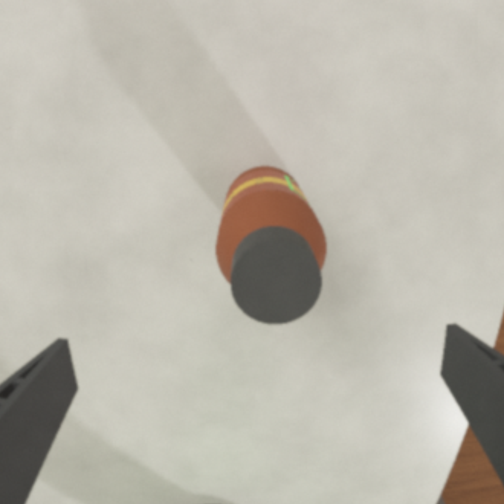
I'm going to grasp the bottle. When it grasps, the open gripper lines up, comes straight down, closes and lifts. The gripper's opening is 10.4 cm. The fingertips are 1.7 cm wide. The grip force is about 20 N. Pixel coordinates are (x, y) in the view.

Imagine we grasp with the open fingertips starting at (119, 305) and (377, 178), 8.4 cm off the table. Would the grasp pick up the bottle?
Yes.
